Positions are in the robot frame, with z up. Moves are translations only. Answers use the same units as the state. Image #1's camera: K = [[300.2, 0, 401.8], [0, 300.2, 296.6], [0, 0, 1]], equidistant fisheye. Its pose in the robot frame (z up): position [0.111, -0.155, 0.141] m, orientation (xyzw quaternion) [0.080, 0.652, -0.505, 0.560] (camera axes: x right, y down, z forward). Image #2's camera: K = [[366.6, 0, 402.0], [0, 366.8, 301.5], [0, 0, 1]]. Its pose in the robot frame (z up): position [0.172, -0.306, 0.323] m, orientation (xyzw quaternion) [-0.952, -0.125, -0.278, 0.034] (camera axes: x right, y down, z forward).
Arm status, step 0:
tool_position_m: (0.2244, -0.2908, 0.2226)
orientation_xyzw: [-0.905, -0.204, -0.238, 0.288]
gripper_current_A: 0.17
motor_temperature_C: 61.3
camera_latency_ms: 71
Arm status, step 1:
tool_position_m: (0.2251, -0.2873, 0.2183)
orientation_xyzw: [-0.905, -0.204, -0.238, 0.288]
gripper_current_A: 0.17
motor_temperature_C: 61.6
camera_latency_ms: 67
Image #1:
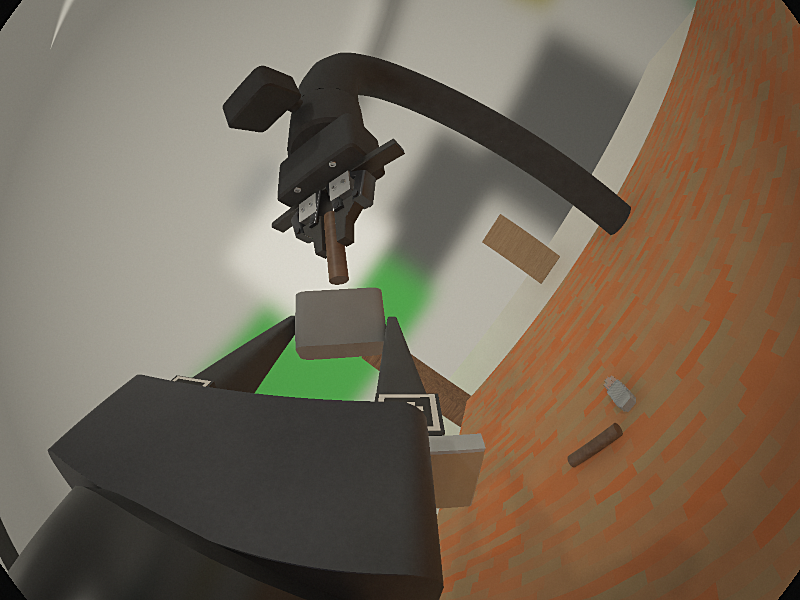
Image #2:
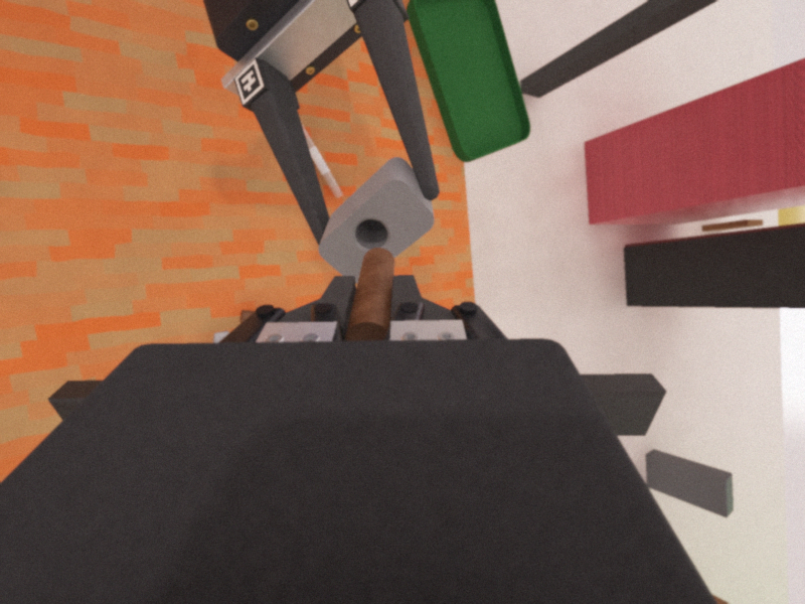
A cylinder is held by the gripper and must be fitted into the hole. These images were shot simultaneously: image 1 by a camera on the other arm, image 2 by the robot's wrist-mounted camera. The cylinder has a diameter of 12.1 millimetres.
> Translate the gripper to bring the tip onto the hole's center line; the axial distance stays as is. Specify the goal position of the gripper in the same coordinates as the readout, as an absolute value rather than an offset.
(0.2203, -0.2856, 0.2181)

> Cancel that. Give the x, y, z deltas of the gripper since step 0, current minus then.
(0.0007, 0.0035, -0.0043)
